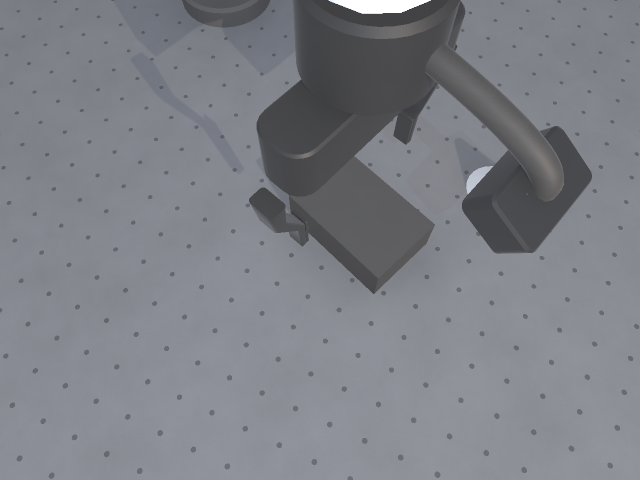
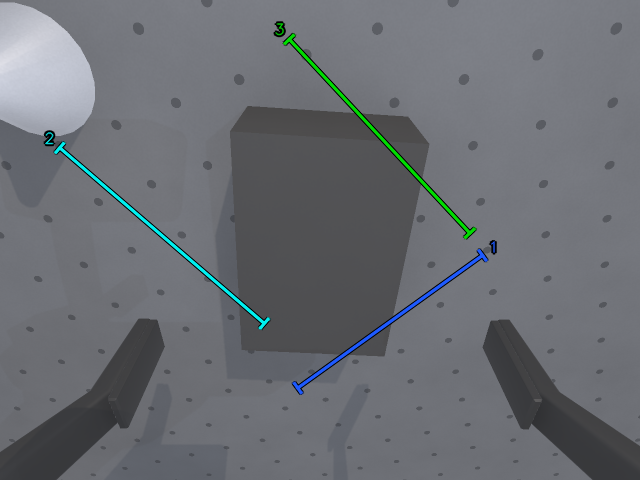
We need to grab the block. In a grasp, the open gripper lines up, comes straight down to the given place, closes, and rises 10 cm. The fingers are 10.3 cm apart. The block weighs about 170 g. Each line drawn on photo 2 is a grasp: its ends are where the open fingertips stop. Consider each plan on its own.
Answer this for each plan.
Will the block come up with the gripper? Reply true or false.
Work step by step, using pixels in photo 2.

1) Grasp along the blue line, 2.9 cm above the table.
Open fingertips: (297, 387) and (482, 255)
Way in: clear.
The fingers overlap it by 0.5 cm from their tips.
They meet a corner or a slope.
That's too steep for friction to hold.
Answer: false

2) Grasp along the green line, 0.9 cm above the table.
Open fingertips: (289, 39) and (469, 233)
Way in: clear.
The fingers overlap it by 2.5 cm from their tips.
They meet a corner or a slope.
That's too steep for friction to hold.
Answer: false
